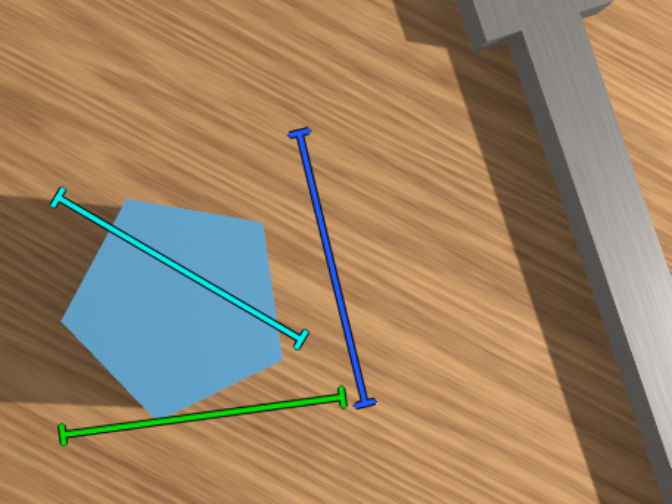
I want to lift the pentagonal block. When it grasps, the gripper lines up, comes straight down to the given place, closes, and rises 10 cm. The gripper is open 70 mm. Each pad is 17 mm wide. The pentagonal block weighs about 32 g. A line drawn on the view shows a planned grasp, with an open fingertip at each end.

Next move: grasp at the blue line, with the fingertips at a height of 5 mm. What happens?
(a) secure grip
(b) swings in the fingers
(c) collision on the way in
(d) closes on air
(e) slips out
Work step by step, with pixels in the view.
Open fingertips: (299, 133) and (365, 403)
Way in: clear.
Between the pads: nothing. They close 7 mm to the side of it.
Answer: d
